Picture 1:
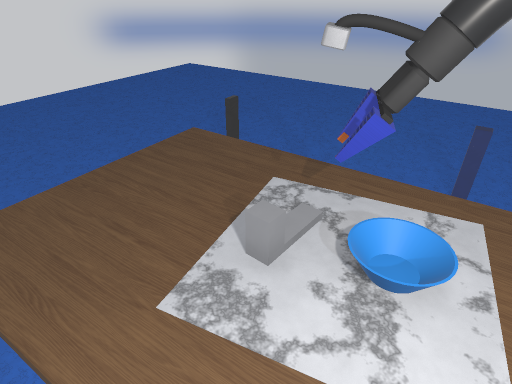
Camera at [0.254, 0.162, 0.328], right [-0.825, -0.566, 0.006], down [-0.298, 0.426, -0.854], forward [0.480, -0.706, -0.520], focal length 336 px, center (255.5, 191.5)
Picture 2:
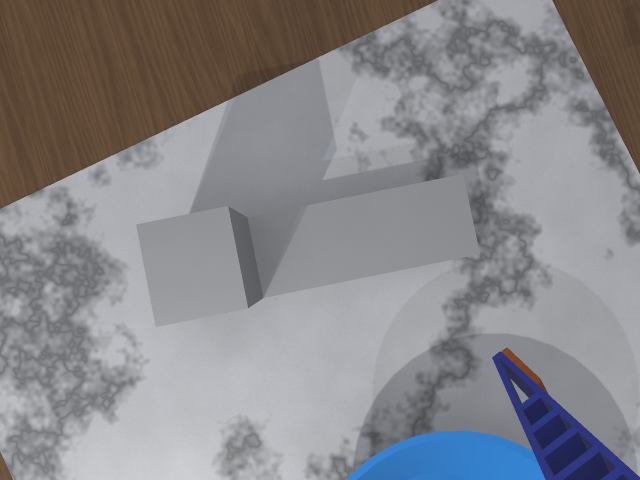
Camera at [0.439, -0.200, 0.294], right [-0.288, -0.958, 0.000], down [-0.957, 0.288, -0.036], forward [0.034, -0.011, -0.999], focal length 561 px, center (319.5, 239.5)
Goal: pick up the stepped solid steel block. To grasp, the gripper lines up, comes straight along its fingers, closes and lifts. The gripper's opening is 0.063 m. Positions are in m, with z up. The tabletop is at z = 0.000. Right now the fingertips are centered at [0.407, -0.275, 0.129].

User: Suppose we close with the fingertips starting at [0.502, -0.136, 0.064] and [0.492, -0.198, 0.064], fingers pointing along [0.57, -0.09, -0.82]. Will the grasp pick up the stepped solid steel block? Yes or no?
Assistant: No
